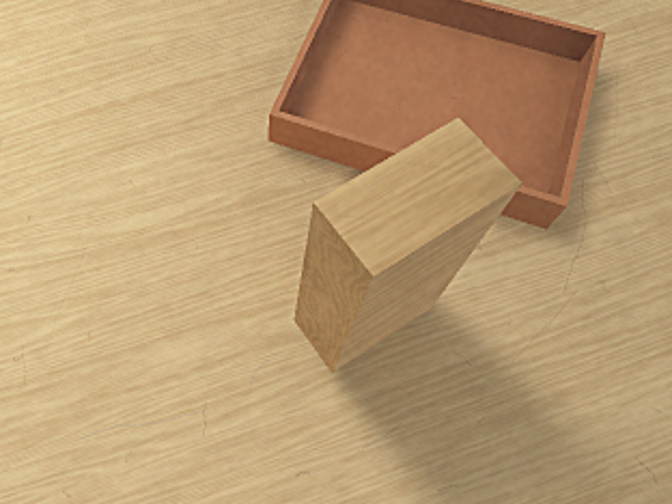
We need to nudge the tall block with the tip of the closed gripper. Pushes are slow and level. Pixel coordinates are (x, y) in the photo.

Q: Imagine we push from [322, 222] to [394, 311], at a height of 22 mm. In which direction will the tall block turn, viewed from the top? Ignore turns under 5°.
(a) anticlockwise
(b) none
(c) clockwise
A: c
